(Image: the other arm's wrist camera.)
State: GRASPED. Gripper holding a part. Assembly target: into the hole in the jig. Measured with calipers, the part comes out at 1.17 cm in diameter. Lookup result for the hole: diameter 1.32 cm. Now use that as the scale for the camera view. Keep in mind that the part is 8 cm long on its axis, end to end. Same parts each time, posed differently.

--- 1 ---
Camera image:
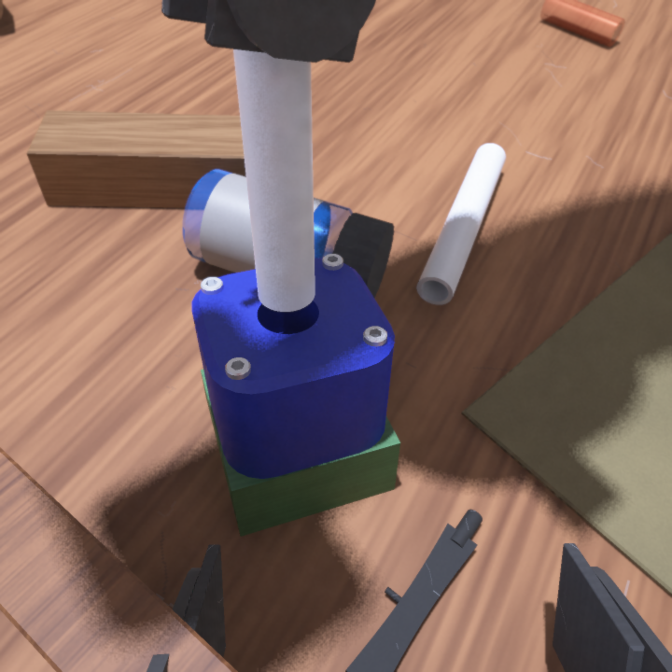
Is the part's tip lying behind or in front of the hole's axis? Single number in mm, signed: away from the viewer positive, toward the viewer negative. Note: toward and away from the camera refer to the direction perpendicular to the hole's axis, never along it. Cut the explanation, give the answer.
0
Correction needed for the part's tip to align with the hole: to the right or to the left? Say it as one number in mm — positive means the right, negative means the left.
0
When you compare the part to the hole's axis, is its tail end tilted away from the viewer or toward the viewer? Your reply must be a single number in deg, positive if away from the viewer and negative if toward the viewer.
0
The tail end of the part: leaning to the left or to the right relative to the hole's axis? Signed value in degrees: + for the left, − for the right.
0
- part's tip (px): (286, 293)
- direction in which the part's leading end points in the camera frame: [-0.01, 0.73, 0.69]

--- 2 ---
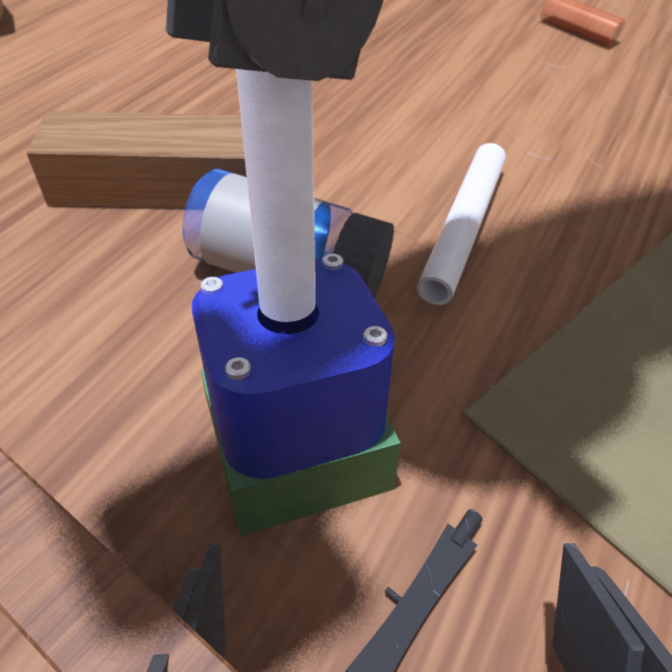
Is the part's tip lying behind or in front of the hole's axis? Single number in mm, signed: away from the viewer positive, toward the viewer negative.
0
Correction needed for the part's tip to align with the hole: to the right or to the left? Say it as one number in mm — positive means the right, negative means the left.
0
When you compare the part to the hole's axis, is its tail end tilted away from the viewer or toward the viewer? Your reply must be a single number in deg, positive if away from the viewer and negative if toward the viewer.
0
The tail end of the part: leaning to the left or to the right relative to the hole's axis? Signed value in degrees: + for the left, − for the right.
0
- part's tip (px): (287, 303)
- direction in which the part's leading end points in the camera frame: [-0.01, 0.73, 0.69]

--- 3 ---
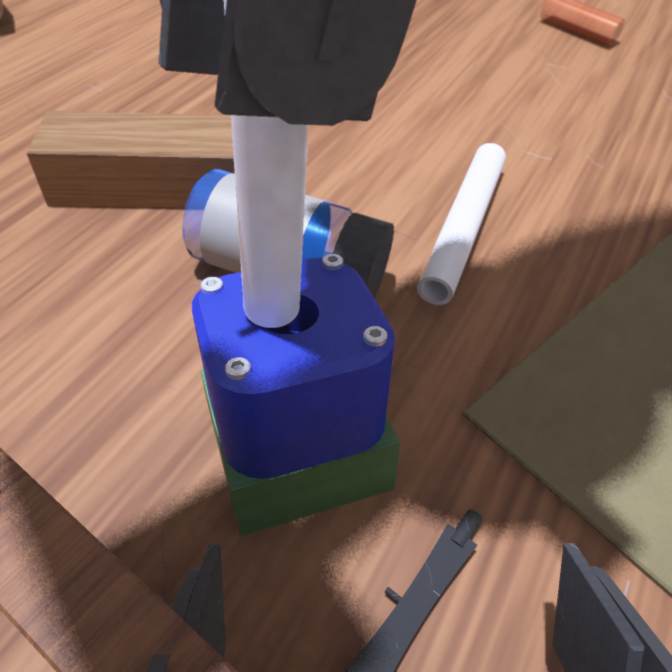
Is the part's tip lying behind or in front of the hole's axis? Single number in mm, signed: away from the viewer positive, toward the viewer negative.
0
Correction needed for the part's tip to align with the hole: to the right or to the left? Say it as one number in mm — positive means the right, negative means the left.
+3
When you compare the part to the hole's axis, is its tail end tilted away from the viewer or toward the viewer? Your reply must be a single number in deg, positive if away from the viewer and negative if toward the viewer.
-9
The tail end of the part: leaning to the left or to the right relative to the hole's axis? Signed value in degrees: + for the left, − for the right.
-3
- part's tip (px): (271, 305)
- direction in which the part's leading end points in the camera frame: [-0.08, 0.61, 0.79]

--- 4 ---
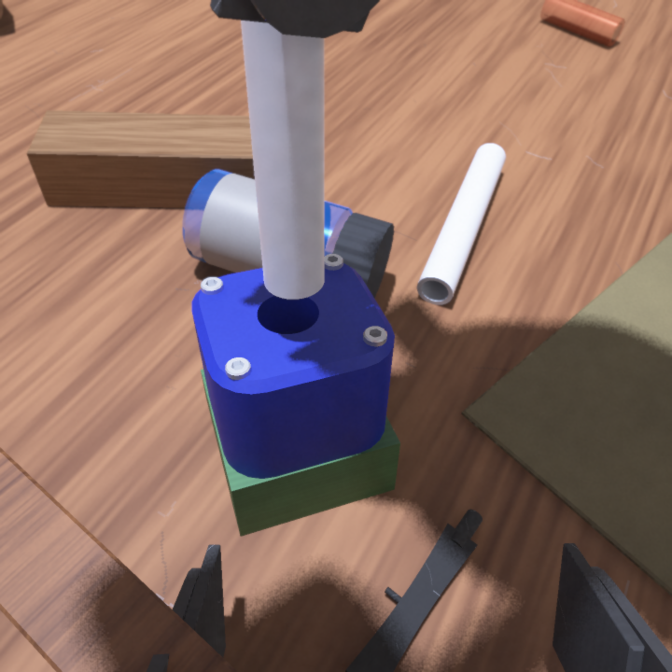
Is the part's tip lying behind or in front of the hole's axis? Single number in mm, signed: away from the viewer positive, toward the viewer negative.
-4
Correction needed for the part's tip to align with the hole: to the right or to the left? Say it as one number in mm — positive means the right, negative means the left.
-2
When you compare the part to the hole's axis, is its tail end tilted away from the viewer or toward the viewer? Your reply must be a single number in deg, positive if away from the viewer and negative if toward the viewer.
0
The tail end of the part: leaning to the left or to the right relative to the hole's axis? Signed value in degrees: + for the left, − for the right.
0
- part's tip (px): (294, 279)
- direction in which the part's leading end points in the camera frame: [-0.01, 0.73, 0.69]
